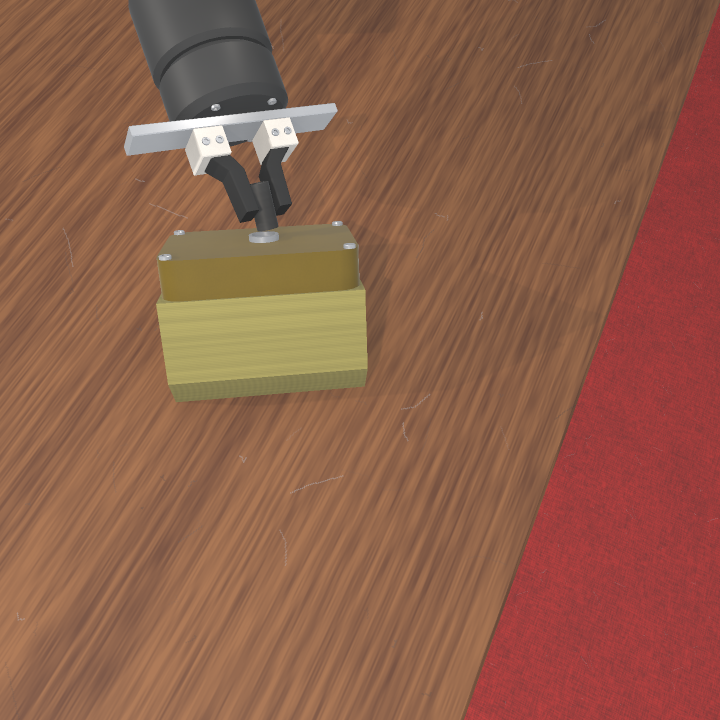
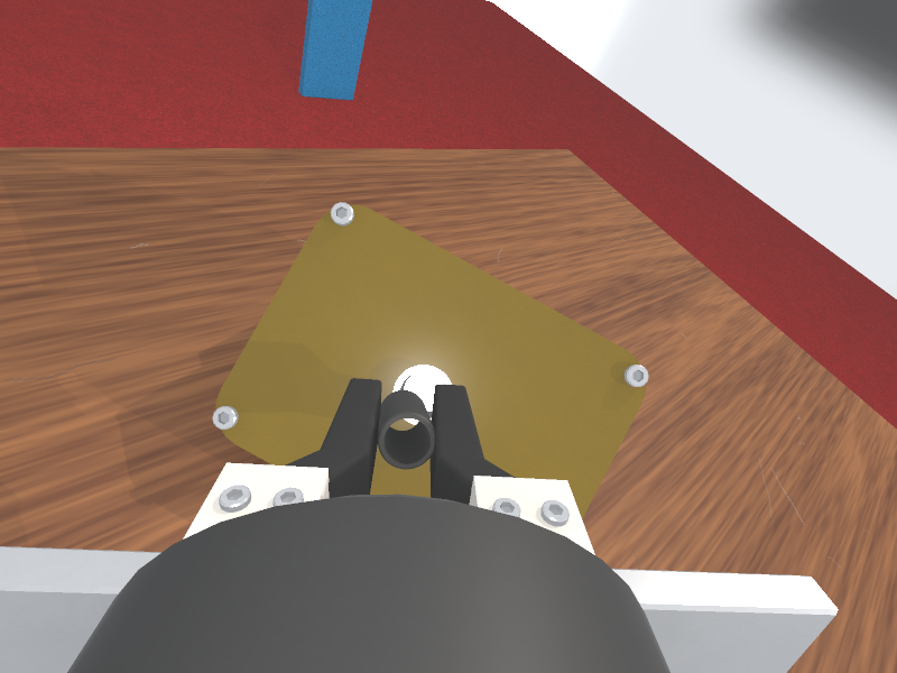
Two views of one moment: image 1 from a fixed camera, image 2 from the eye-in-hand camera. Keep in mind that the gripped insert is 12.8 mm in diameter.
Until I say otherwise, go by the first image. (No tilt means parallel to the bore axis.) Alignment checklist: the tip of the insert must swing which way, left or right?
left
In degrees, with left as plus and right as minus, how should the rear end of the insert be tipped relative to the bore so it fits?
-9°
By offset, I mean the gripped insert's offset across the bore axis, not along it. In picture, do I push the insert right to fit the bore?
No
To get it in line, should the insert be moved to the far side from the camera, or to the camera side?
To the camera side, 6.8 mm.
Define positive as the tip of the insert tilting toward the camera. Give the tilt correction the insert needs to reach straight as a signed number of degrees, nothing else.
-4
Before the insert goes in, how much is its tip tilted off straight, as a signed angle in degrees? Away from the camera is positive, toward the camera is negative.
-4°
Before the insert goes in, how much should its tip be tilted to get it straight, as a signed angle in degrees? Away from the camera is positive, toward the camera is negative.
+4°
